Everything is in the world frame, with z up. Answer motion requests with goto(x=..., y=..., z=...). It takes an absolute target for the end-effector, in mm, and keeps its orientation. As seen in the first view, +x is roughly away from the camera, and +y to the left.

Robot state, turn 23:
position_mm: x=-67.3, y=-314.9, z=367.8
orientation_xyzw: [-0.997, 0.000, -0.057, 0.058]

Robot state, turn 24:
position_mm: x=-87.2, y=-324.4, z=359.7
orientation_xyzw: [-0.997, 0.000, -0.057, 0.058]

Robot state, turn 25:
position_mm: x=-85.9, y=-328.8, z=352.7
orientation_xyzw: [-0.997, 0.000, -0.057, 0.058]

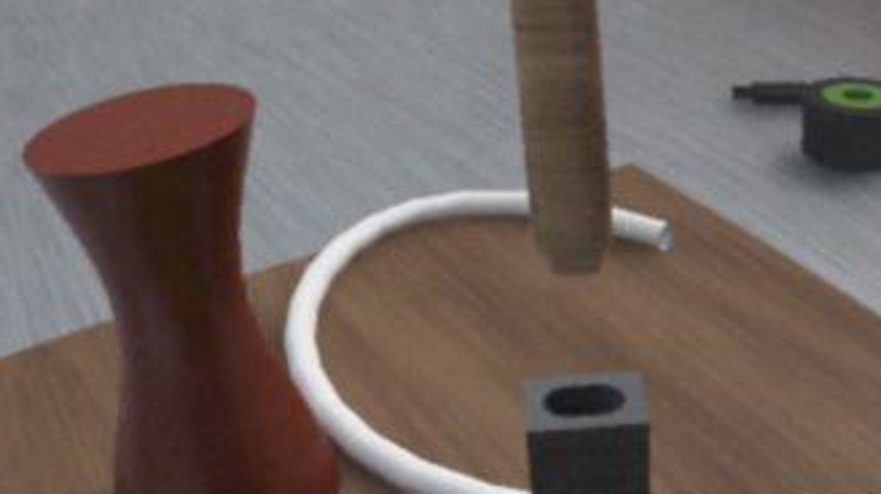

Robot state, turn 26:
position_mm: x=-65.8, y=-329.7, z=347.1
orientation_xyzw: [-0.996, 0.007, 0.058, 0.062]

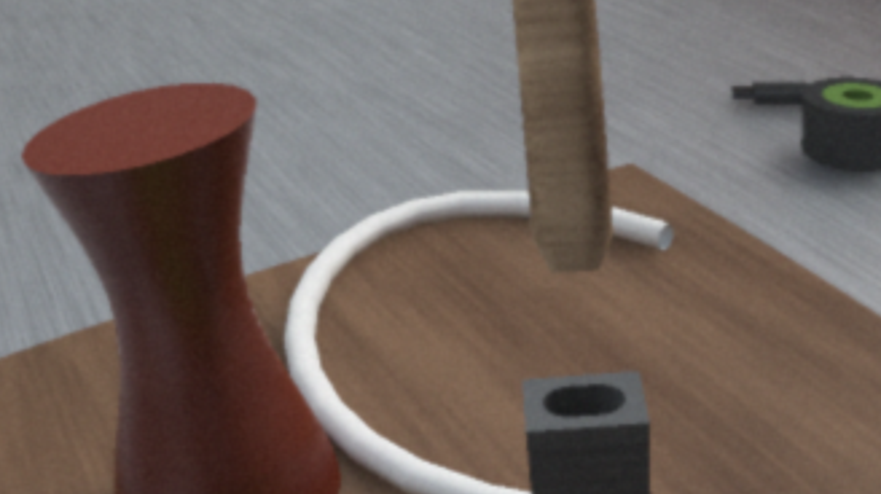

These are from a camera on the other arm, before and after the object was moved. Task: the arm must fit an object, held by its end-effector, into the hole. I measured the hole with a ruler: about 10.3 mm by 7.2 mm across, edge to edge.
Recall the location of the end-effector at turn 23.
x=-67.3, y=-314.9, z=367.8
